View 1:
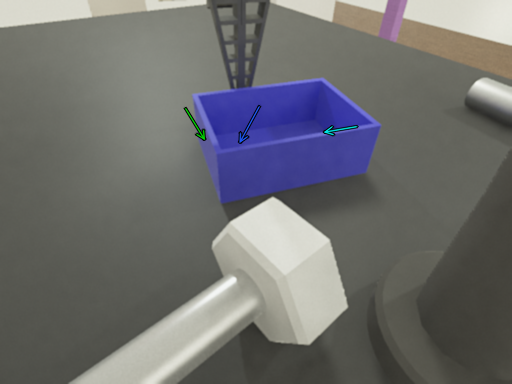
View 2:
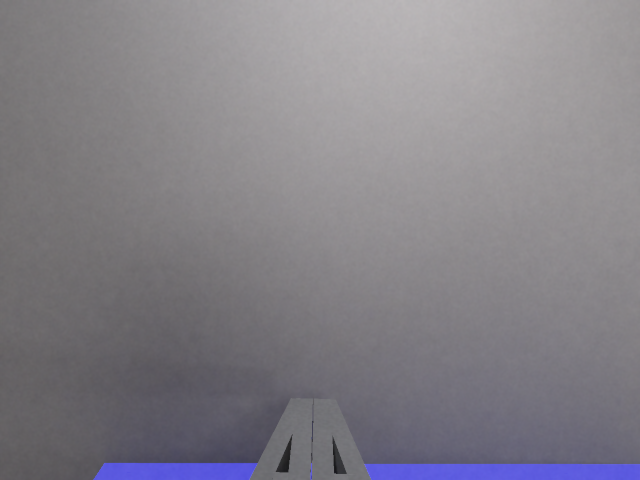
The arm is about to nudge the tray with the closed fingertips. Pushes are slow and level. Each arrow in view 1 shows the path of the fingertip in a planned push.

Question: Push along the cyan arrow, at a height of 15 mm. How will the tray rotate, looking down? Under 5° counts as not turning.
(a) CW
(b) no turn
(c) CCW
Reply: b
